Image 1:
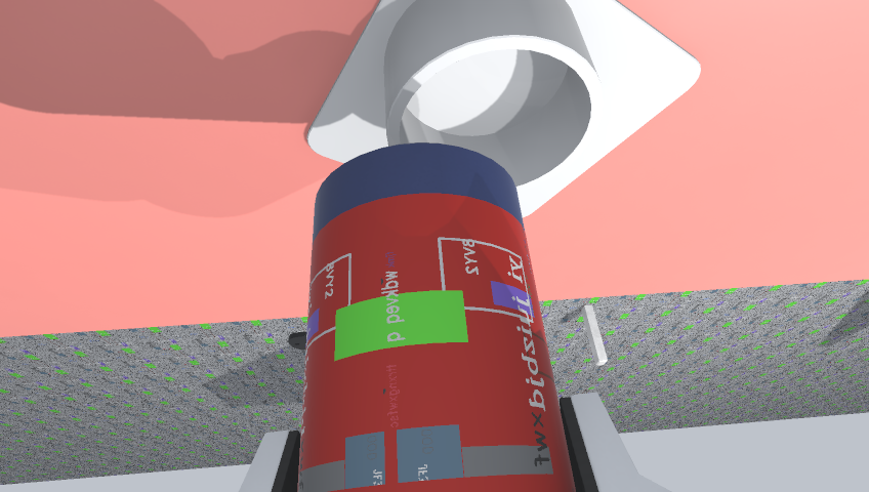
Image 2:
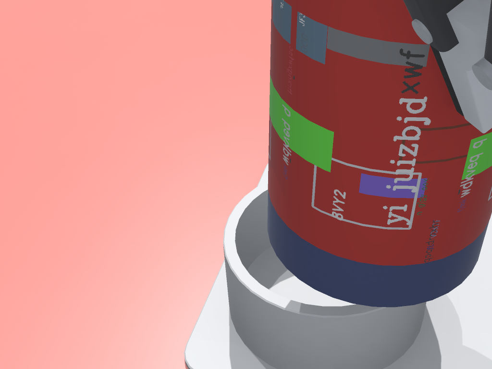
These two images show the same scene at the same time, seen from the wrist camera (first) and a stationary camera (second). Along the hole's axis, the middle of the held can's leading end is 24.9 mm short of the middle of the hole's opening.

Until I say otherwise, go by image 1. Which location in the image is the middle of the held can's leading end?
[417, 205]
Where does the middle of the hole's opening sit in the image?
[494, 132]
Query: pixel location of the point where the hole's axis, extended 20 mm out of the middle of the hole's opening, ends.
[504, 181]
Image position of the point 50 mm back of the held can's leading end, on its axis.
[428, 376]
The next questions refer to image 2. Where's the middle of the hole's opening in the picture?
[327, 234]
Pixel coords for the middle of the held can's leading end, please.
[371, 231]
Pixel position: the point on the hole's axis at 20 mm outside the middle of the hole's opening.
[329, 187]
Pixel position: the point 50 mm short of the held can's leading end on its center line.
[394, 75]
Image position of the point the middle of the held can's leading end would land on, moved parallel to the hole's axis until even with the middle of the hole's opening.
[366, 290]
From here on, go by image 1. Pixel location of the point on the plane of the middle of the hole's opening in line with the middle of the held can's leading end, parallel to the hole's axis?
[412, 143]
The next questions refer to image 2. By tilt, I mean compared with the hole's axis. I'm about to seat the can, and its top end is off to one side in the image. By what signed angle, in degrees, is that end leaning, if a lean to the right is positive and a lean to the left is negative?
2°
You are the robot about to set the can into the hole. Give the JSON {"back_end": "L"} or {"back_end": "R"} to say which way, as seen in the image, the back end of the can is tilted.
{"back_end": "R"}
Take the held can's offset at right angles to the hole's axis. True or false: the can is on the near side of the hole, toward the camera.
True
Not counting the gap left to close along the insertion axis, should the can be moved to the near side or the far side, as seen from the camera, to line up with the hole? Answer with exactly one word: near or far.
far
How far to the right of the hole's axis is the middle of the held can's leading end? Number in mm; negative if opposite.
13
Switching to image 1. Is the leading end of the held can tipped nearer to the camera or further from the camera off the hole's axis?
nearer
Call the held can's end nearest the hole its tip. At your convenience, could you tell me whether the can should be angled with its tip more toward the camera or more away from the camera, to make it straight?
Away
